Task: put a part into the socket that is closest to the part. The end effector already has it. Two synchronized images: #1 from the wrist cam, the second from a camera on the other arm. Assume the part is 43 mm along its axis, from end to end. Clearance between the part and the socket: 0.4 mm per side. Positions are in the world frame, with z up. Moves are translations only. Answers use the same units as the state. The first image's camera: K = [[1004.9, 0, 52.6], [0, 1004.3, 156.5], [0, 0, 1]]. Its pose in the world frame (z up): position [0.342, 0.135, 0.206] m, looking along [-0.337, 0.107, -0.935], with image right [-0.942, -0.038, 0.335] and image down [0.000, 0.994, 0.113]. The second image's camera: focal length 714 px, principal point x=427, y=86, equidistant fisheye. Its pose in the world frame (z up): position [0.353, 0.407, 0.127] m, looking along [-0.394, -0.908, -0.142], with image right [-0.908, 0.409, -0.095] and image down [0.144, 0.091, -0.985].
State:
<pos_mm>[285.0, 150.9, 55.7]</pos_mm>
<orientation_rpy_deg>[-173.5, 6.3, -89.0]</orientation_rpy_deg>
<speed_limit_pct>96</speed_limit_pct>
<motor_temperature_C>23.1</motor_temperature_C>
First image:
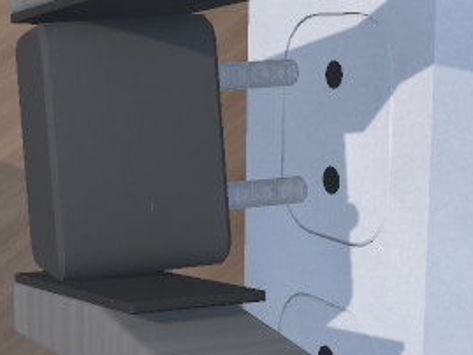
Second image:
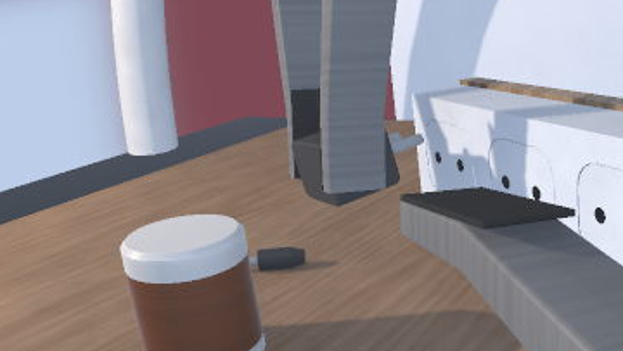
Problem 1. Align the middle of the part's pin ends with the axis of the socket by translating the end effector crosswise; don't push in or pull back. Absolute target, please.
[284.9, 152.2, 42.7]
